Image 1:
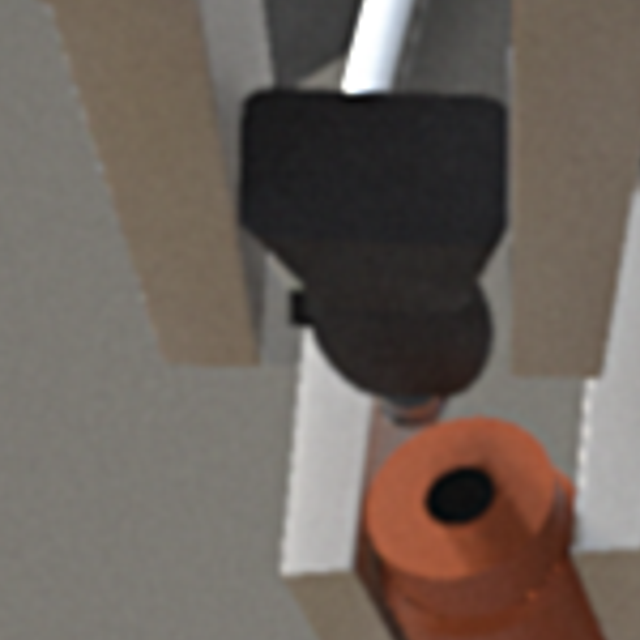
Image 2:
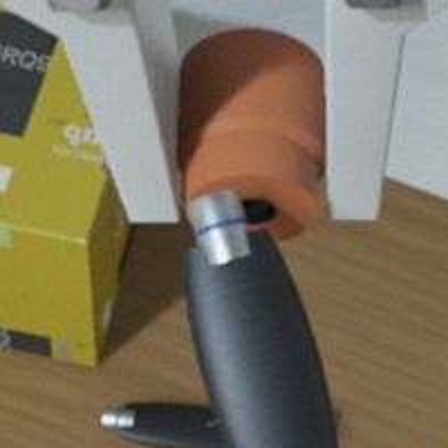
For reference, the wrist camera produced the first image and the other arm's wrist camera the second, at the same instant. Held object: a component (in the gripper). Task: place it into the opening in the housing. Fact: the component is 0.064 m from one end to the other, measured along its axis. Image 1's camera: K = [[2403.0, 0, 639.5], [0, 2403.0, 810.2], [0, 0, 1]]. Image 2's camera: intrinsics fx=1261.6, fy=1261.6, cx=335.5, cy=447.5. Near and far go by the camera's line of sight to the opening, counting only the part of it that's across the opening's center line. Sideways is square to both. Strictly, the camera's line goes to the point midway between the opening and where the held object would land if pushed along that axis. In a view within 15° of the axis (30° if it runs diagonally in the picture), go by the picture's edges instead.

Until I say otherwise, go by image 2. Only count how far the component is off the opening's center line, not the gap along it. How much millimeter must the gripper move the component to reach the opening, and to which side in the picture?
5.3 mm to the right

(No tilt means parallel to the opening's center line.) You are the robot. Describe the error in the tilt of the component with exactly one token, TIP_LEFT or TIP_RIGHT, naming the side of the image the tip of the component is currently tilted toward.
TIP_LEFT

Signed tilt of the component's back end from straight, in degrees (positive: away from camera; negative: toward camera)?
+23°

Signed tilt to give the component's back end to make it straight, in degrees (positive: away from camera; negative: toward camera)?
-23°

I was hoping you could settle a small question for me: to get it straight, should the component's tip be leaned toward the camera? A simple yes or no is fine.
No

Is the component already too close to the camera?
Yes

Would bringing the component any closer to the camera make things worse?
Yes
